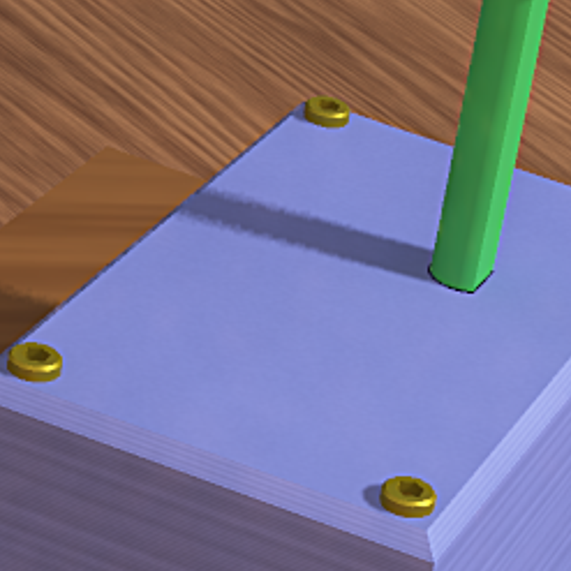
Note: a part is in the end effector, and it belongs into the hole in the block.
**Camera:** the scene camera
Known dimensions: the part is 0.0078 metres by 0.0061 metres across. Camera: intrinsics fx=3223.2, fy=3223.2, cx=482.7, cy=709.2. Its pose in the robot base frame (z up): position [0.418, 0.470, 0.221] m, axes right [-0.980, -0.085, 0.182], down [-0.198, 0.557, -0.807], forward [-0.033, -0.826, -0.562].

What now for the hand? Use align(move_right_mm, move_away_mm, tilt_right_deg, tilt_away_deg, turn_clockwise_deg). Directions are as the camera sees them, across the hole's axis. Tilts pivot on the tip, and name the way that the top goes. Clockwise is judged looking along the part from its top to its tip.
align(0.0, -0.1, 0, 0, 0)
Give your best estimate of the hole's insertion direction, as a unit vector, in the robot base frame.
[0.00, 0.00, -1.00]
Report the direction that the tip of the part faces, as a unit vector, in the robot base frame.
[0.00, 0.00, -1.00]
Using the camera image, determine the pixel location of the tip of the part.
(464, 274)
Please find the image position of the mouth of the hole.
(464, 275)
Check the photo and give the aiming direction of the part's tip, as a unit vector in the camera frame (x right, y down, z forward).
[-0.18, 0.81, 0.56]
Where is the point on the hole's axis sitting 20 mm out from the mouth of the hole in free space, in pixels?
(497, 112)
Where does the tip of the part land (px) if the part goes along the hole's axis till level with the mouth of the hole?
(464, 275)
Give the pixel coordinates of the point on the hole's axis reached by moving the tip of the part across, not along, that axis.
(464, 274)
